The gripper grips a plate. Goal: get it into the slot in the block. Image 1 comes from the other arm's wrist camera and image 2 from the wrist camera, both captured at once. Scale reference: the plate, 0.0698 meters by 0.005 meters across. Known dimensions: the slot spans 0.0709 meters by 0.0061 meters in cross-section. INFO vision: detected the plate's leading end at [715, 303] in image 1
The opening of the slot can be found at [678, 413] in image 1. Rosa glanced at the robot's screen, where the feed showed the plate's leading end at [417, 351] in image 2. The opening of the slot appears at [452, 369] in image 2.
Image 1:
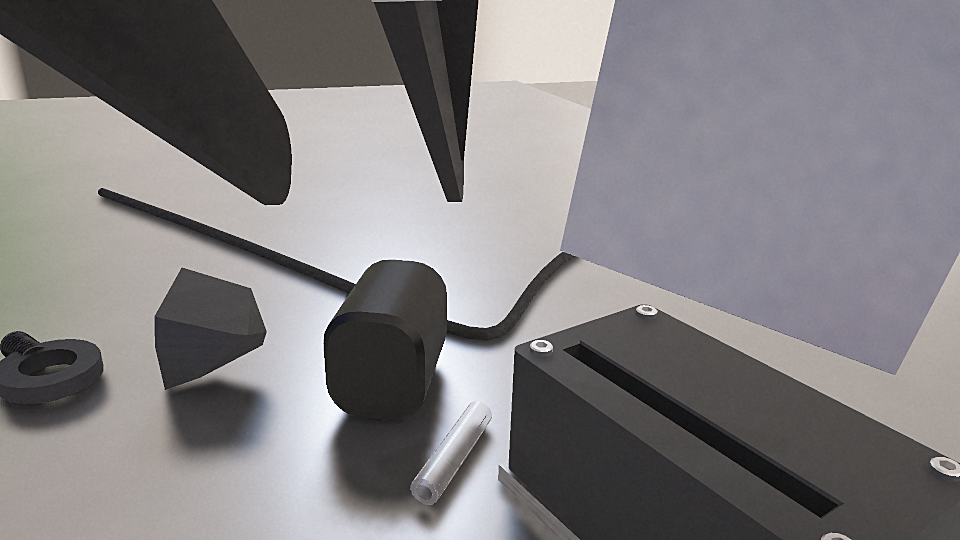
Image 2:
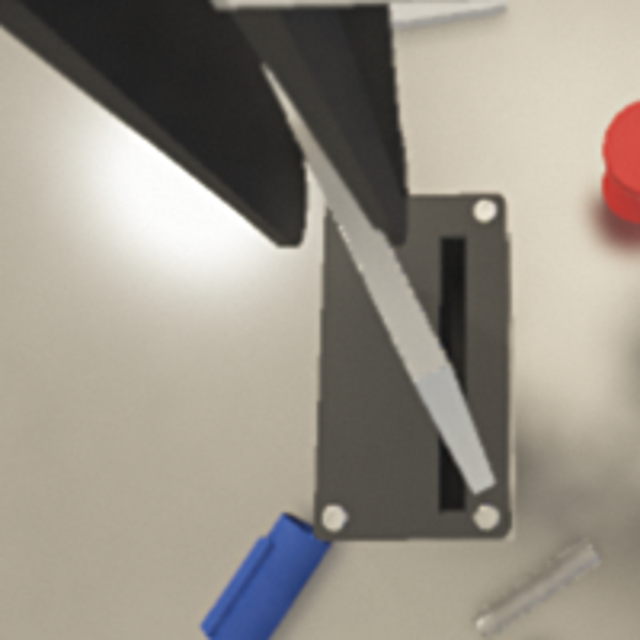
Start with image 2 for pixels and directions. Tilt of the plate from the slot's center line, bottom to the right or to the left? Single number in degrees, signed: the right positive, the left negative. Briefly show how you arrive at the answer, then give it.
Bottom at [417, 351]
50 mm back along its center line: [373, 260]
If it were straight, that would be at [384, 298]
The difference has a component of 11.8 px to the left
At about 5.77 px/mm, that's 11.8 / 5.77 = 2.0 mm
Its tail end leans asin(2.0 / 50) = 2° that way, so its bottom points to the right
Answer: 2
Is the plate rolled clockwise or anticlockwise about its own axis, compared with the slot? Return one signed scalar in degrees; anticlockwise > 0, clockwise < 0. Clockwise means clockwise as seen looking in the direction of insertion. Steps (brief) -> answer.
Across its bottom, its midline runs from [407, 356] to [427, 346]
Matched to the slot, that would run from [406, 351] to [428, 351]
So it's rolled about 26° anticlockwise
Answer: 26
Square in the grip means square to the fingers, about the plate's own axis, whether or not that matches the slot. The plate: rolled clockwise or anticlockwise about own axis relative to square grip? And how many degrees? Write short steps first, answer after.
Across its bottom, its midline runs from [407, 356] to [427, 346]
Square in the fingers, that would run from [406, 351] to [428, 351]
So it's rolled about 26° anticlockwise
Answer: 26 degrees anticlockwise
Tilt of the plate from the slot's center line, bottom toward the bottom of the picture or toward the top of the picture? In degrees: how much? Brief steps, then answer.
Bottom at [417, 351]
50 mm back along its center line: [373, 260]
If it were straight, that would be at [384, 298]
The difference has a component of 39.5 px toward the top of the picture
At about 5.58 px/mm, that's 39.5 / 5.58 = 7.1 mm
Its tail end leans asin(7.1 / 50) = 8° that way, so its bottom points toward the bottom of the picture
Answer: 8 degrees down
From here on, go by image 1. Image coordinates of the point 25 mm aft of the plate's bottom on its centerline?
[754, 193]
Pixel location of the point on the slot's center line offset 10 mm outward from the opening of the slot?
[685, 373]
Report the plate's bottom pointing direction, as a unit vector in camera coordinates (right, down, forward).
[-0.14, 0.87, 0.48]
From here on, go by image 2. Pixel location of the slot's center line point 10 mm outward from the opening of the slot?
[449, 362]
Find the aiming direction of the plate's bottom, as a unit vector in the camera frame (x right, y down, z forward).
[0.08, 0.34, 0.94]
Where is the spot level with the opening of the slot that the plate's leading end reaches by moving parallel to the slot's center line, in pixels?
[428, 369]
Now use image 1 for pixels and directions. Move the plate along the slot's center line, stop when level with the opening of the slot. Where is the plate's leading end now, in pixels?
[697, 404]
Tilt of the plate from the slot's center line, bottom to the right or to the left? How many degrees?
8 degrees left
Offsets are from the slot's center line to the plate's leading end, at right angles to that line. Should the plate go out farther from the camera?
No
